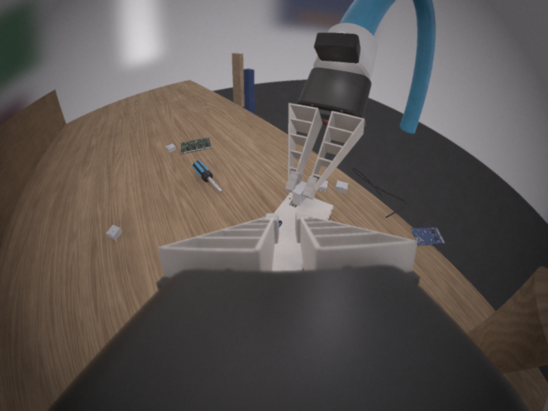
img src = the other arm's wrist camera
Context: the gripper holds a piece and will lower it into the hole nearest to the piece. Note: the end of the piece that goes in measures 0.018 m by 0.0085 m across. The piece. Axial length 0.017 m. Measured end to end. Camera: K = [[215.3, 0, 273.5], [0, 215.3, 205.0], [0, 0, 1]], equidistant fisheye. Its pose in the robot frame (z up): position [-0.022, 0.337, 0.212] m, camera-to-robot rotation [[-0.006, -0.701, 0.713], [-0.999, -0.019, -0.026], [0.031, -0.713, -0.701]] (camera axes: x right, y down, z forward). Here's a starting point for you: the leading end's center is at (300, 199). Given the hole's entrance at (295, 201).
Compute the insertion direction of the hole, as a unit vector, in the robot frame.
[0.00, 0.00, -1.00]
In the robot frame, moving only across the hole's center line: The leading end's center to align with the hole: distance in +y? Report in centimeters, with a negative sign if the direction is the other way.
0.45
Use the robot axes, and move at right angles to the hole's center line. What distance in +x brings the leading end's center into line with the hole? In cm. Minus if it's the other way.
-0.08
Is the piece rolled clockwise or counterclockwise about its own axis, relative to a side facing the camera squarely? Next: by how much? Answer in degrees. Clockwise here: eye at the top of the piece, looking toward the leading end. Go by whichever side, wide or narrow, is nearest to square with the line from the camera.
Clockwise, 26°
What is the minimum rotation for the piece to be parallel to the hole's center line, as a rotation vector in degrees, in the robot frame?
[4, 1, 0]
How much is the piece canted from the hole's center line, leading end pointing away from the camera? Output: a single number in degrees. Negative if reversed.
1
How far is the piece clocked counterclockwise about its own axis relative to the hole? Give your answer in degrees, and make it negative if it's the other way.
-5
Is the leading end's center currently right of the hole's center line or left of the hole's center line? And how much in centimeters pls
Right, 0.42 cm
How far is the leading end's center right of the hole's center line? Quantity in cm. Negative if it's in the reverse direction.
0.42
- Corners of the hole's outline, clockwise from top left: (295, 194), (302, 197), (295, 207), (288, 204)
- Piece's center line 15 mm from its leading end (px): (300, 189)
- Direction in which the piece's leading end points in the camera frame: [0.04, 0.70, 0.71]
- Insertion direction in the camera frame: [-0.03, 0.71, 0.70]
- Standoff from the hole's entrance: 0.12 cm
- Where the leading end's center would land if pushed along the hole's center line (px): (299, 200)
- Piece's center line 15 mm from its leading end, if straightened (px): (301, 189)
